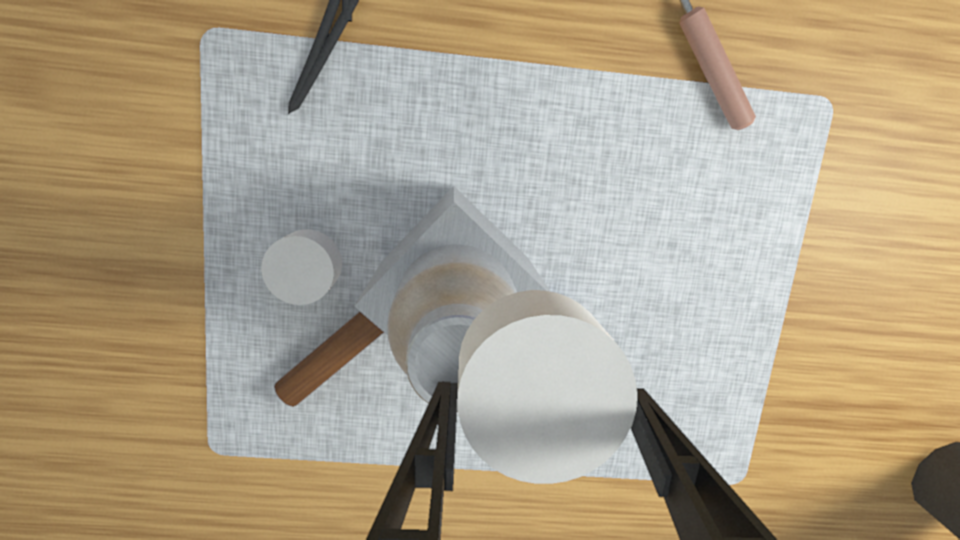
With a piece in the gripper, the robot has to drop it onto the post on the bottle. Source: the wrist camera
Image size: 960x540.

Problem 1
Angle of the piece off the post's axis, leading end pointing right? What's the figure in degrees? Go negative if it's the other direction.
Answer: +1
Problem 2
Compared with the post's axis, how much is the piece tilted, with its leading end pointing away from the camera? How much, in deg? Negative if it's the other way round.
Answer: +3
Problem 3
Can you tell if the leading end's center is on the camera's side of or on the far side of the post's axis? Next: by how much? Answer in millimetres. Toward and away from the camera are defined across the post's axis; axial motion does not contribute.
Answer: 7.8 mm to the camera's side
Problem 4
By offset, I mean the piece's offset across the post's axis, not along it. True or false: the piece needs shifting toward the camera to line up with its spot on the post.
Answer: False
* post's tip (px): (458, 365)
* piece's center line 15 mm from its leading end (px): (542, 388)
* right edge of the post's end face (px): (507, 356)
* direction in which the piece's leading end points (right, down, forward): [-0.03, -0.19, 0.98]
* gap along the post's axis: 24.6 mm
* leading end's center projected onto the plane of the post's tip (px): (520, 327)
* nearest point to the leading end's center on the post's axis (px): (459, 407)
